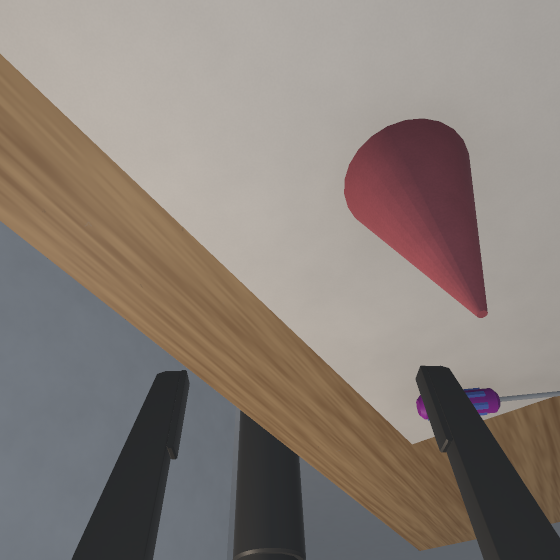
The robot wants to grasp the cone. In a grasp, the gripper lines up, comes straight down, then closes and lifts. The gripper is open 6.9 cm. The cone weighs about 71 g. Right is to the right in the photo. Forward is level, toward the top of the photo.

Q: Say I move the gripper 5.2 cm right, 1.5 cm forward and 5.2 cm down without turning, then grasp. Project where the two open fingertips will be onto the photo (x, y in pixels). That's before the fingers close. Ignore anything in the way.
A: (341, 232) and (522, 230)

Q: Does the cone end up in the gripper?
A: Yes.

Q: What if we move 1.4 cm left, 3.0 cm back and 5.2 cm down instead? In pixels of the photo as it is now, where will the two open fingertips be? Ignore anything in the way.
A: (182, 320) and (337, 318)

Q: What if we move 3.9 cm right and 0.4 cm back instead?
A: (319, 381) and (539, 376)
